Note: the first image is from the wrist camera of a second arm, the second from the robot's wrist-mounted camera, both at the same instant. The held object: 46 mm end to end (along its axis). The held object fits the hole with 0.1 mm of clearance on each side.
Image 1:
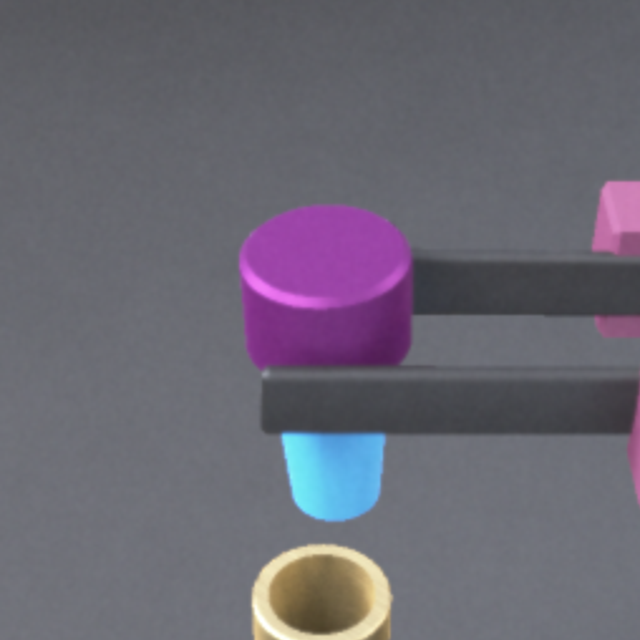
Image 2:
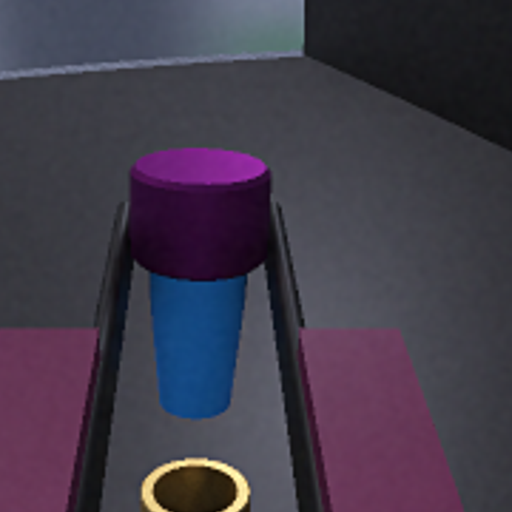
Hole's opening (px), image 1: [322, 593]
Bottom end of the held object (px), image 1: [336, 490]
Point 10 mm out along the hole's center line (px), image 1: [322, 550]
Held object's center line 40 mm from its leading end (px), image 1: [326, 282]
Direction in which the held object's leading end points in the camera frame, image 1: [0.02, 0.80, 0.59]
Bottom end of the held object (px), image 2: [194, 400]
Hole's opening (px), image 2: [195, 490]
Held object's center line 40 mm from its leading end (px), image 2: [200, 197]
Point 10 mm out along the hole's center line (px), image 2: [195, 450]
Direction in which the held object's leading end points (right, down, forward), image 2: [-0.02, 0.94, 0.34]
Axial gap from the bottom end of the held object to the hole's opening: 23.3 mm
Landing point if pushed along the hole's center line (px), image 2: [195, 497]
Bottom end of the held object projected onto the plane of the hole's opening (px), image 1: [335, 593]
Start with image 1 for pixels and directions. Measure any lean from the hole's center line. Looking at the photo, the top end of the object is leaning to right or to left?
left
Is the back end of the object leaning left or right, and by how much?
Left, 2°
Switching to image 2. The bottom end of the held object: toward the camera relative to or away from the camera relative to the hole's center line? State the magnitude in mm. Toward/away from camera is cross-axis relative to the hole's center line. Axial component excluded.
Toward, 2.2 mm
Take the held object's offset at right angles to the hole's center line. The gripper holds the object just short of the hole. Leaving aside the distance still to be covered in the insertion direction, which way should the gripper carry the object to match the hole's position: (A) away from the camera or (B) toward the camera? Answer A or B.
A
